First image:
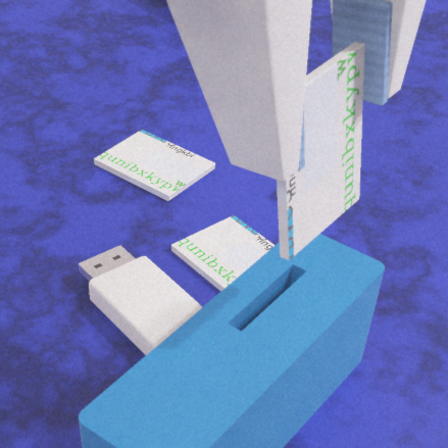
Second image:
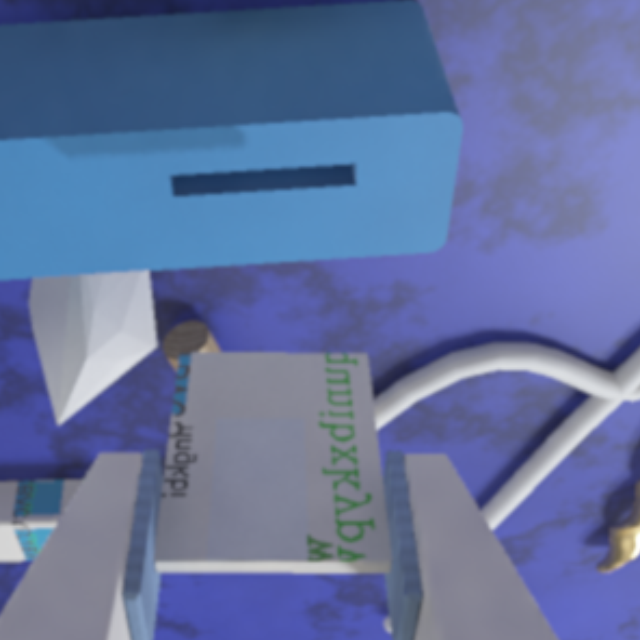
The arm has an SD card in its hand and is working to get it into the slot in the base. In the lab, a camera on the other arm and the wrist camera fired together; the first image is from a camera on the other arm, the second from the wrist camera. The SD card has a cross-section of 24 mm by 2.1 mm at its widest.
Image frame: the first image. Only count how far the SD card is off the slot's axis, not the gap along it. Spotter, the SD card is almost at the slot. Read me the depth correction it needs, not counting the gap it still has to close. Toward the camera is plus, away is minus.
-5 mm

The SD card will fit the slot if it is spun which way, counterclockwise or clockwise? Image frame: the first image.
counterclockwise

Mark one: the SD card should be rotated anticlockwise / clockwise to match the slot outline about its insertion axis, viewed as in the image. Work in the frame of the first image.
anticlockwise

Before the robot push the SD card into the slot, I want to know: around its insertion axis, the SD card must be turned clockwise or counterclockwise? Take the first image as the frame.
Counterclockwise

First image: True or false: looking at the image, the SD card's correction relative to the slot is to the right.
False

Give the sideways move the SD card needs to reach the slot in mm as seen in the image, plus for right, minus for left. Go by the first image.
-9 mm

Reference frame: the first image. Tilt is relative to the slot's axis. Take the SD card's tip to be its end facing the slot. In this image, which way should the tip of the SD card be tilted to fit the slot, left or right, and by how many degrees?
Left, 8 degrees

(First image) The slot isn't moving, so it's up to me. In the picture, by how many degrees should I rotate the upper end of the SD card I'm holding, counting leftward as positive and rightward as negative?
-8°

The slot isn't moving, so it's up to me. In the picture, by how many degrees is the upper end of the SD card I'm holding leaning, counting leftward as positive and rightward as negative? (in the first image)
8°
